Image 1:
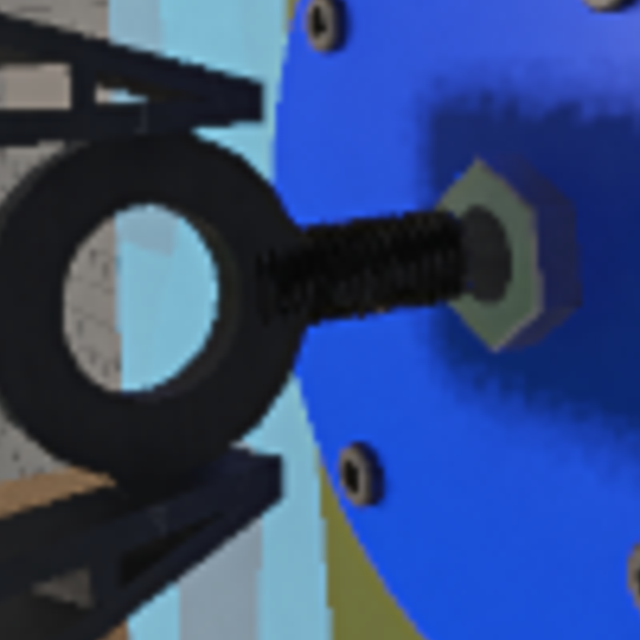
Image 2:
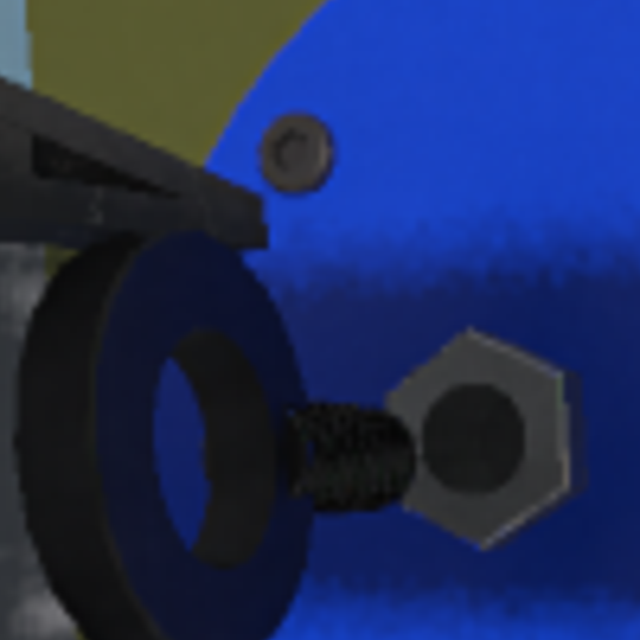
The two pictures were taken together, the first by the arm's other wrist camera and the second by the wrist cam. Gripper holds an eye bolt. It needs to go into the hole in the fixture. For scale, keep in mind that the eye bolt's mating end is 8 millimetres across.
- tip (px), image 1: (448,254)
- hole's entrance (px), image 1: (482,254)
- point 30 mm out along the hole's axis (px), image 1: (166,299)
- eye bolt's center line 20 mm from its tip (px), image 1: (225,287)
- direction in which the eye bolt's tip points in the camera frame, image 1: [0.89, -0.04, 0.46]
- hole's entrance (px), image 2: (472,439)
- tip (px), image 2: (370,459)
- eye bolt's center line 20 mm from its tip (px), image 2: (239,454)
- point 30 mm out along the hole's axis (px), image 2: (279,433)
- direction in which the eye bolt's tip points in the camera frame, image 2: [0.44, -0.06, 0.90]
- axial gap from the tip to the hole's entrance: 0.007 m
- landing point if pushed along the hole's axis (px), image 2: (410,459)
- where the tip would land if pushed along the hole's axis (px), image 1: (517,244)

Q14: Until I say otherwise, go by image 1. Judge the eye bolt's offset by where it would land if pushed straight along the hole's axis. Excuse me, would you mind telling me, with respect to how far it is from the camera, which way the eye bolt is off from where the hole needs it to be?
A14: Too near the camera

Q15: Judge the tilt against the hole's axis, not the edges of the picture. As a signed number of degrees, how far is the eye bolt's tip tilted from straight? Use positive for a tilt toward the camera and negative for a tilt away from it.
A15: +2°

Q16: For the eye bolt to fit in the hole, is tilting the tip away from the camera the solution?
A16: Yes
